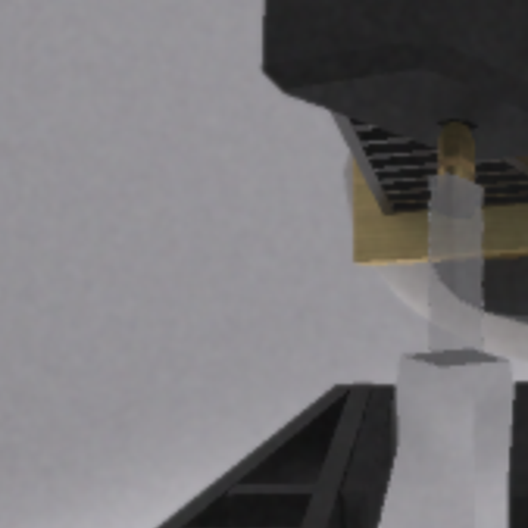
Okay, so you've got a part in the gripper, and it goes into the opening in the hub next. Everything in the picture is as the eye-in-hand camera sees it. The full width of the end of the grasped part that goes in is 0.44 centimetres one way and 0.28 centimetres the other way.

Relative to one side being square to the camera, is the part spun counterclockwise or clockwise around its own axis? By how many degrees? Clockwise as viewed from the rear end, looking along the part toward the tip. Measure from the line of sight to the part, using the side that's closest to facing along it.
Can't tell exactly from this view: probably between 19° counterclockwise and 52° counterclockwise. I'd look again from closer, or from another side.
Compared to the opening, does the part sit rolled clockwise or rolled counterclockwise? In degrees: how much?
Unclear from this view: somewhere between 21° clockwise and 12° counterclockwise. I'd look again from closer, or from another side.
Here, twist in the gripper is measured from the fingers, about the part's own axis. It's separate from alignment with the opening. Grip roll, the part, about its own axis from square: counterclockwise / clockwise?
counterclockwise
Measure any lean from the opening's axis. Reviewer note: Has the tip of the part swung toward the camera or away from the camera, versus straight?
The tip has swung 5° away from the camera.
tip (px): [456, 126]
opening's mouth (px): [457, 124]
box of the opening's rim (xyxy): [436, 119, 478, 130]
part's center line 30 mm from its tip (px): [455, 433]
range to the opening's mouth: 16.5 cm
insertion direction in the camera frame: [-0.01, -0.97, 0.26]
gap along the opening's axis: 0.2 mm
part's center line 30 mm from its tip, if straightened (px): [456, 436]
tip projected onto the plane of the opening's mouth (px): [456, 124]
